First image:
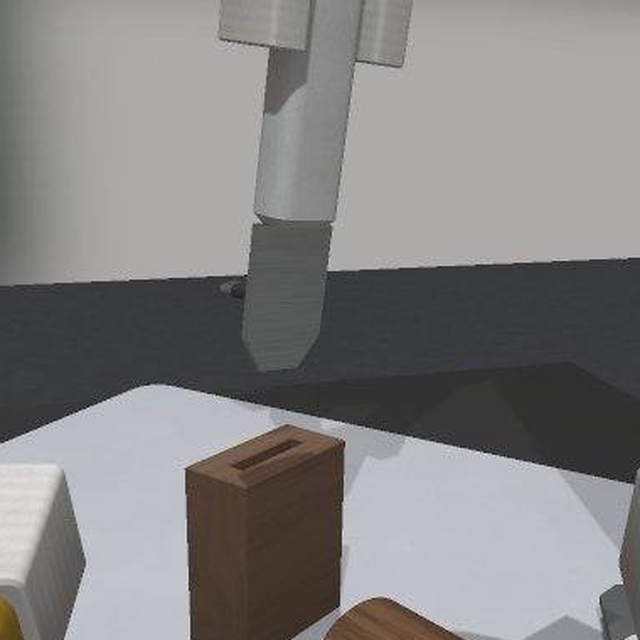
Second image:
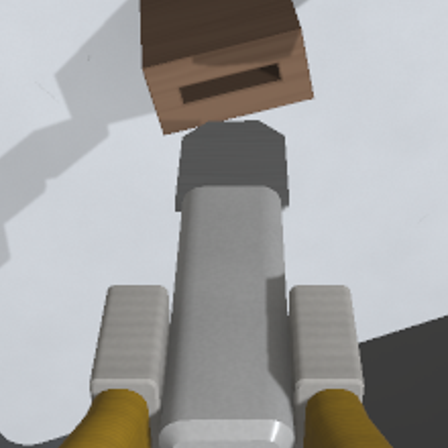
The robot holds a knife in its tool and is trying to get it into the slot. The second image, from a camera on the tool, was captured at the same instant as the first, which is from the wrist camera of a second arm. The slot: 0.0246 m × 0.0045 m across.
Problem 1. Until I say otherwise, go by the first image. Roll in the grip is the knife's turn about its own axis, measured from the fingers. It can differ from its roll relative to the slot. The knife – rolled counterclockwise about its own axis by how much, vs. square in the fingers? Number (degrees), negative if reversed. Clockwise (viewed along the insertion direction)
1
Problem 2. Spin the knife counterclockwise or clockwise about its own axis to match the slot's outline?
Counterclockwise
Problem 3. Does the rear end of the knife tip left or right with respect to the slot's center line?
Right
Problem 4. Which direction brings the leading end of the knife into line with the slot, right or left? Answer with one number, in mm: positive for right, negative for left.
-2.3
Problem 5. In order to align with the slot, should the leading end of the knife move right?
No
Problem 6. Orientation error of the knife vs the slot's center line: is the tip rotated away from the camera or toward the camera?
Toward
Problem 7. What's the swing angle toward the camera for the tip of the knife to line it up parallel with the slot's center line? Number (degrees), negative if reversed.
-2
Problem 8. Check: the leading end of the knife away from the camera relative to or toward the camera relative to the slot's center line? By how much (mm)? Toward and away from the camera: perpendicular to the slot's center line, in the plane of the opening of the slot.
Toward, 1.1 mm
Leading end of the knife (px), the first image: (277, 368)
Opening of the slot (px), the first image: (267, 452)
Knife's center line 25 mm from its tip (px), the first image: (289, 263)
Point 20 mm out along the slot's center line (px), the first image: (267, 374)
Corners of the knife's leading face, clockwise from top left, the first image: (257, 370), (293, 366), (296, 367), (260, 371)
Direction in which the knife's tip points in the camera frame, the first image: [-0.14, 0.92, 0.37]
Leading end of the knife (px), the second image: (233, 122)
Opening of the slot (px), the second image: (230, 84)
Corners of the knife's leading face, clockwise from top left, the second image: (208, 121), (259, 120), (259, 124), (208, 125)
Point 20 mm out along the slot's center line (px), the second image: (238, 127)
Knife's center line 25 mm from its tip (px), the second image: (232, 182)
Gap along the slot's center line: 21.7 mm
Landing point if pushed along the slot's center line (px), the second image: (225, 76)
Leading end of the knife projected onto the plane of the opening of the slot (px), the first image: (277, 454)
